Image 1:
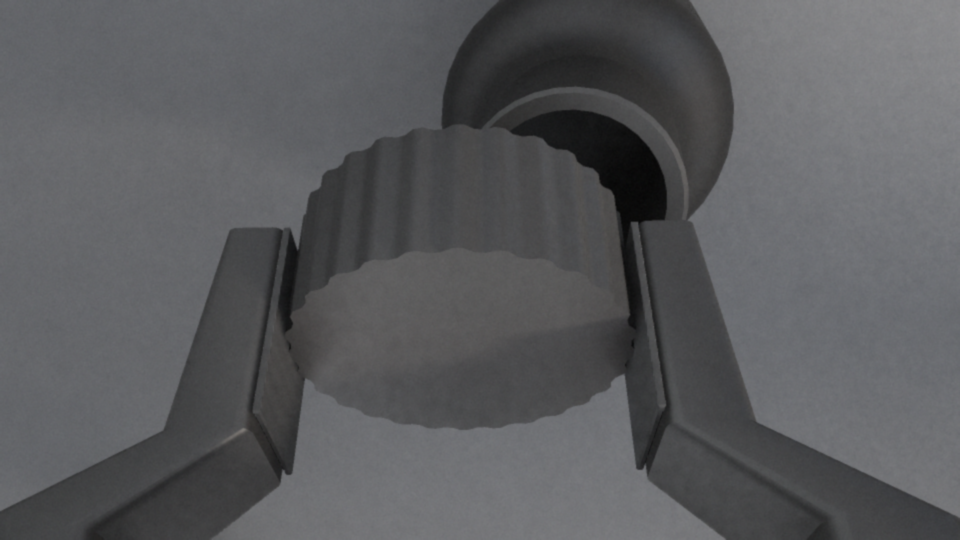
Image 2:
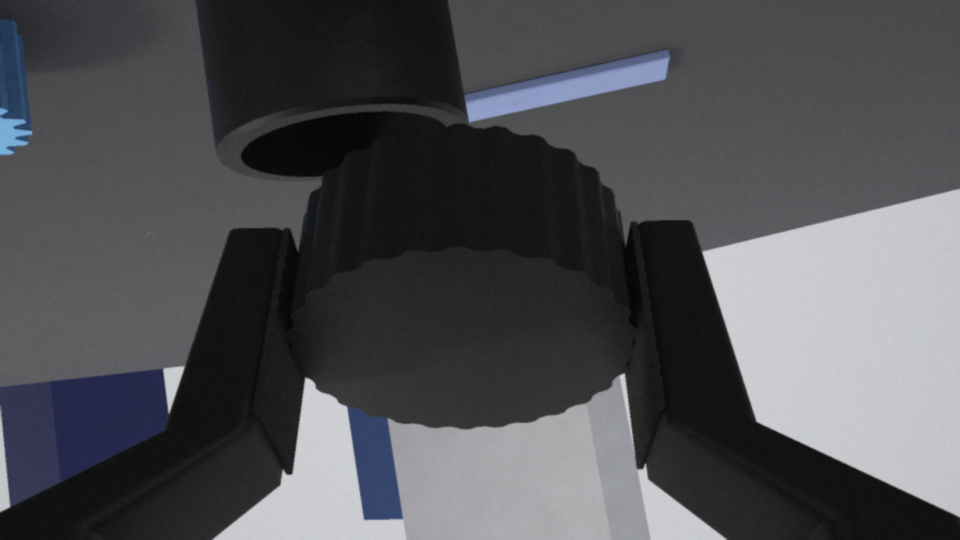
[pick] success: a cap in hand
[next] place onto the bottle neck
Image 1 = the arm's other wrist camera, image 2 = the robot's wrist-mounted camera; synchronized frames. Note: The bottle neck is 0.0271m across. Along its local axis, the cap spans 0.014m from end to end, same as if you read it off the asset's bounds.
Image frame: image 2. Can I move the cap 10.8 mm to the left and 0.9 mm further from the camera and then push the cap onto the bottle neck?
No. Swing the cap's rear end 10° to the right and 29° further from the camera, pivoting on its leading end. Then make that move, and slide it straight on.
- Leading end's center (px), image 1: (462, 239)
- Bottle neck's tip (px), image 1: (570, 203)
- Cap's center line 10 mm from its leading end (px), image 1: (461, 318)
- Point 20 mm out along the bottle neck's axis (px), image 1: (558, 274)
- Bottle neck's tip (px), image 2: (346, 147)
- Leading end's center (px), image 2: (463, 238)
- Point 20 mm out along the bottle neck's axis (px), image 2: (374, 329)
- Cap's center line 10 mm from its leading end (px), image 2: (462, 317)
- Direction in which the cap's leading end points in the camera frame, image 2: [-0.01, -0.81, 0.59]
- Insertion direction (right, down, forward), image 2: [-0.17, -0.98, 0.12]
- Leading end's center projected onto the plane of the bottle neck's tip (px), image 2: (444, 130)
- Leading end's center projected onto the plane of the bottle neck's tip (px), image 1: (479, 201)
